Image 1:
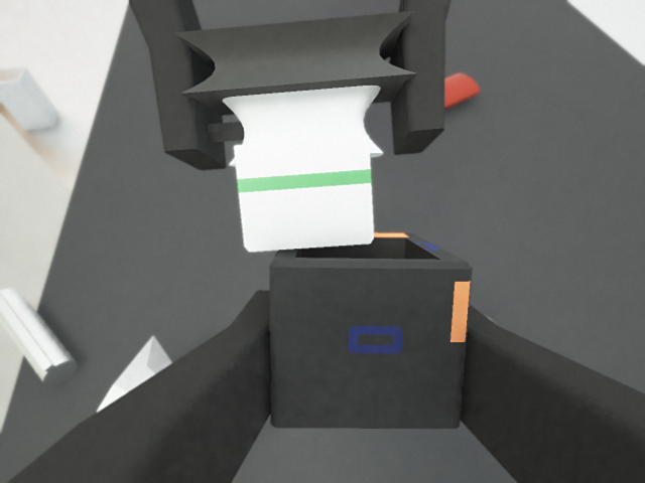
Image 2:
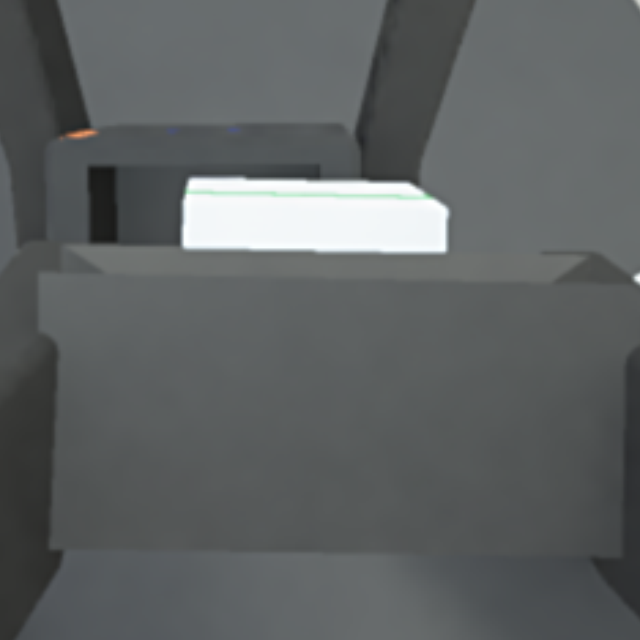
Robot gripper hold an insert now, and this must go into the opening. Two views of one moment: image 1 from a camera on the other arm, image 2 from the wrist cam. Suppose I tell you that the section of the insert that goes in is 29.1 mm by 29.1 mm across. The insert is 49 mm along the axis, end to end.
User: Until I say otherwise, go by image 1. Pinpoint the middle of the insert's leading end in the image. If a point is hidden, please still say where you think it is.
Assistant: (312, 239)
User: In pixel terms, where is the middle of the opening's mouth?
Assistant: (359, 246)
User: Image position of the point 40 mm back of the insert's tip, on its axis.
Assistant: (300, 81)
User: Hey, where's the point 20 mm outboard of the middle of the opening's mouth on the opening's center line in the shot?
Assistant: (362, 169)
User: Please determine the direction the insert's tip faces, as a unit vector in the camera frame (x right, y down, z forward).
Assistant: [0.07, 0.99, 0.14]
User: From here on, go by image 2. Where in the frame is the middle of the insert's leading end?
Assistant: (295, 286)
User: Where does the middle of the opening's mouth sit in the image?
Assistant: (204, 280)
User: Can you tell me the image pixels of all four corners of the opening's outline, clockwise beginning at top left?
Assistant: (87, 165), (320, 163), (322, 396), (92, 394)
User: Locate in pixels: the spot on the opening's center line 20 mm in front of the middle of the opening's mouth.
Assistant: (187, 315)
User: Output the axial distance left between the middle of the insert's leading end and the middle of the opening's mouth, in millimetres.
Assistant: 1.5 mm
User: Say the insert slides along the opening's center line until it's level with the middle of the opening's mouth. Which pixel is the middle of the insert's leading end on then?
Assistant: (295, 283)
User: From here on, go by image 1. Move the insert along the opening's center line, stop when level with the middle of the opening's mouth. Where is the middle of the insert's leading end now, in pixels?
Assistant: (312, 245)
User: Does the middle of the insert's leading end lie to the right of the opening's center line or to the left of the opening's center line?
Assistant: left
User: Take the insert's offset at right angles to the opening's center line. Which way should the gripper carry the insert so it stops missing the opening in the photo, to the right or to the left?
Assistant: It should carry it to the right.
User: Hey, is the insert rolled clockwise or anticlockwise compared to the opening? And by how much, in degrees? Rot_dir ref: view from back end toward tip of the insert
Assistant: clockwise, 2 deg
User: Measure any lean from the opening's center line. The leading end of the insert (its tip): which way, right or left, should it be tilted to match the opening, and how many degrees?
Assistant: Left, 5°
